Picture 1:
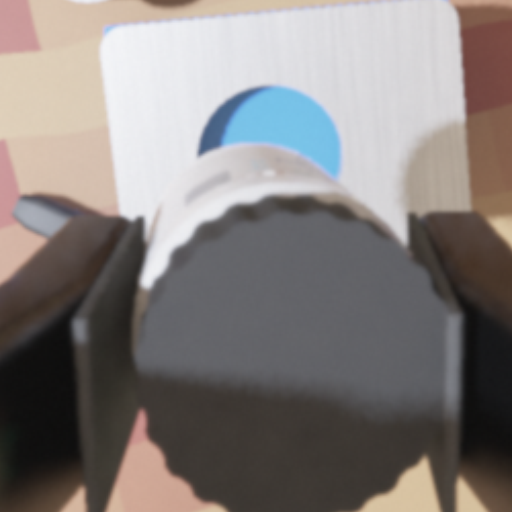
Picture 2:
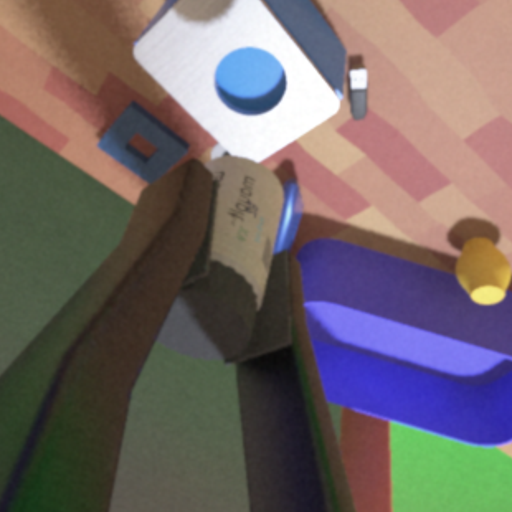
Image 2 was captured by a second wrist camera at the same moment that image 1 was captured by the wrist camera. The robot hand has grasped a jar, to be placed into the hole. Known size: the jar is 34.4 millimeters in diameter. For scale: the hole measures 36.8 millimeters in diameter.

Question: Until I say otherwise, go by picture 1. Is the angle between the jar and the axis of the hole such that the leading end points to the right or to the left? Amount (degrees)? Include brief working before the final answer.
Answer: Leading end at (252, 244)
50 mm back along its center line: (284, 333)
If it were straight, that would be at (257, 359)
The difference has a component of 27.9 px to the right
At about 8.76 px/mm, that's 27.9 / 8.76 = 3.2 mm
Its rear end leans asin(3.2 / 50) = 4° that way, so its leading end points to the left
=> left, 4°
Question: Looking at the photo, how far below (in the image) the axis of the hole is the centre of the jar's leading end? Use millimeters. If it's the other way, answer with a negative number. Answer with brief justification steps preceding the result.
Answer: Leading end at (252, 244), hole at (270, 157)
Gap along the axis ≈ 79.1 mm
Pushed straight in, it lands at (248, 161)
Its miss has a component of 3.0 px toward the bottom of the picture
Scale that way ≈ 3.94 px/mm
Offset = 3.0 / 3.94 = 0.8 mm
=> +0.8
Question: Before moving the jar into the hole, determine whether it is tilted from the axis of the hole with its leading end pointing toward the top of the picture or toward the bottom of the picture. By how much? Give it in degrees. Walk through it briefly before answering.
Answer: Leading end at (252, 244)
50 mm back along its center line: (284, 333)
If it were straight, that would be at (257, 359)
The difference has a component of 24.5 px toward the top of the picture
At about 8.4 px/mm, that's 24.5 / 8.4 = 2.9 mm
Its rear end leans asin(2.9 / 50) = 3° that way, so its leading end points toward the bottom of the picture
=> down, 3°
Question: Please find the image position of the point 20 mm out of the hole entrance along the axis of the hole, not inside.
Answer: (272, 172)
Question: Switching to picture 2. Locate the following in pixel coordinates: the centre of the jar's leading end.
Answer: (238, 190)
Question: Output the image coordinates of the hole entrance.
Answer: (250, 83)
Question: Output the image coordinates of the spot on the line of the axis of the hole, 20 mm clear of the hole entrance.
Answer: (245, 103)
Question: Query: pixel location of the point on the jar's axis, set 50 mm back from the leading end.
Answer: (204, 291)
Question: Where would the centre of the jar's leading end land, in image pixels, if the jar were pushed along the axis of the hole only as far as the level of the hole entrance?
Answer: (257, 91)
